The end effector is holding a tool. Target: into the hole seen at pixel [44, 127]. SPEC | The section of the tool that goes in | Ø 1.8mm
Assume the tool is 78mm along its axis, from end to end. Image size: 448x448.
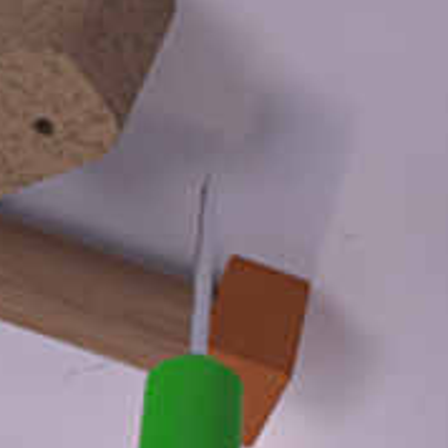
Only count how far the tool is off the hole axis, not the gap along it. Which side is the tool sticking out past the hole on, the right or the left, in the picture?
right
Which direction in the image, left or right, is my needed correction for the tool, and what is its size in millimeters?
Left, 20 mm
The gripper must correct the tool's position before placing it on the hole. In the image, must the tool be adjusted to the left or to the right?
To the left
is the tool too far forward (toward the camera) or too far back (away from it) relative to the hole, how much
too far forward, 8 mm
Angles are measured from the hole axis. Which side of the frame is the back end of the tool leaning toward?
Right
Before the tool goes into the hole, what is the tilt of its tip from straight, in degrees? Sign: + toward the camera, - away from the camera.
+2°
